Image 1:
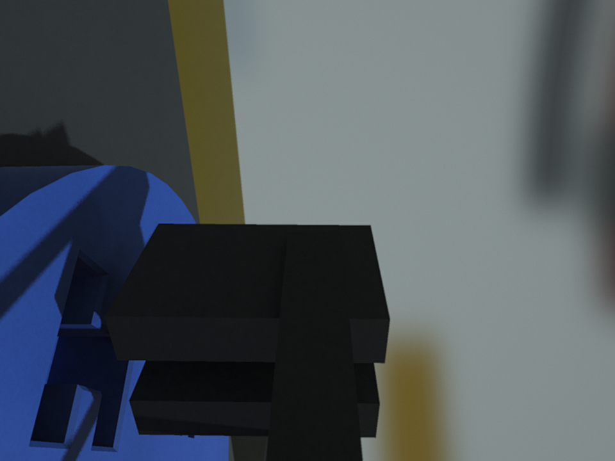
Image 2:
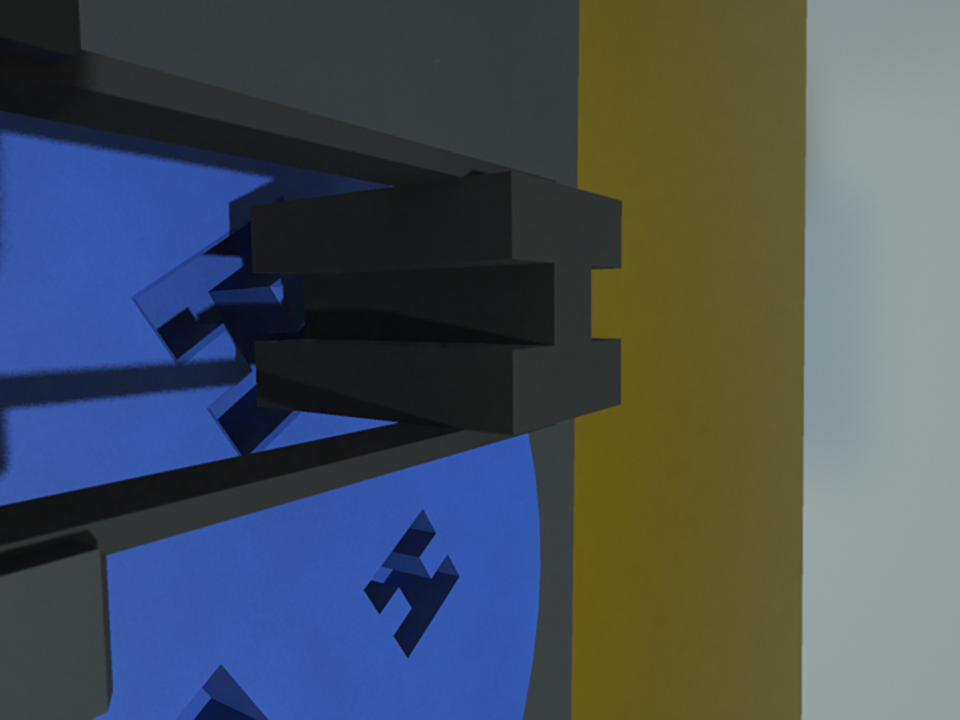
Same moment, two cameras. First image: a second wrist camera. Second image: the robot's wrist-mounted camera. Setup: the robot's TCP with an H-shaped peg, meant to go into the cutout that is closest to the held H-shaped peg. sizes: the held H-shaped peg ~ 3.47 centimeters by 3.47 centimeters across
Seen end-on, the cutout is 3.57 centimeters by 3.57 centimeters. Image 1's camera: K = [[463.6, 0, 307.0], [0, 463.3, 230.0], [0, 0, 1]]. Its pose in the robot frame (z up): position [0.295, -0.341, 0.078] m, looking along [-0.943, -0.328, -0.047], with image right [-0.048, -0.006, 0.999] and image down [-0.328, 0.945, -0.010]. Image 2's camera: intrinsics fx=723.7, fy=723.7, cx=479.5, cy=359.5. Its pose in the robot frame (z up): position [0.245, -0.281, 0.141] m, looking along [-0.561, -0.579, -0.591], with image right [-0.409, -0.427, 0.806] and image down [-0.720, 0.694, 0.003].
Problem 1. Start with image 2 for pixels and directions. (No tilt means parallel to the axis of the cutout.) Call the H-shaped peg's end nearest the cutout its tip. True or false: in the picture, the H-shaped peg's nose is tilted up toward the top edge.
True
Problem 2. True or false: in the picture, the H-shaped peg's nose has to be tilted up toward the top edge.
False
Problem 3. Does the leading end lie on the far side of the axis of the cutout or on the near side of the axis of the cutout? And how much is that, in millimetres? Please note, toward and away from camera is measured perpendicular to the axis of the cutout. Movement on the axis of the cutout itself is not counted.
8 mm to the far side
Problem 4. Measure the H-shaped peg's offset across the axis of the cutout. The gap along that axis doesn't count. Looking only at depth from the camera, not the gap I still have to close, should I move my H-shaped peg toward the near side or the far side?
Toward the near side.
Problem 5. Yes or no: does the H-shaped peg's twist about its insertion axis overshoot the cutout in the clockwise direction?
Yes
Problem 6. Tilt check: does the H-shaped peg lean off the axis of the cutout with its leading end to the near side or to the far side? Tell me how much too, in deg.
1.2 degrees to the near side
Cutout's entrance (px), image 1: (100, 358)
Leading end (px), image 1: (149, 323)
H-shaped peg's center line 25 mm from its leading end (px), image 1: (254, 324)
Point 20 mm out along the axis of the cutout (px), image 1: (186, 358)
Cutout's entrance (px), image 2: (264, 328)
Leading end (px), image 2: (328, 306)
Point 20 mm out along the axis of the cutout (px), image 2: (336, 325)
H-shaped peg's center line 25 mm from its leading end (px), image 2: (429, 305)
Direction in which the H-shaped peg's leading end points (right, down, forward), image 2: [-0.82, -0.04, 0.57]
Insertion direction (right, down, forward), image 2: [-0.81, 0.00, 0.59]
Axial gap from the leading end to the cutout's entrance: 10 mm
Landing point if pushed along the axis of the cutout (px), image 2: (295, 308)
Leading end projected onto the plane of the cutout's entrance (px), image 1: (109, 323)
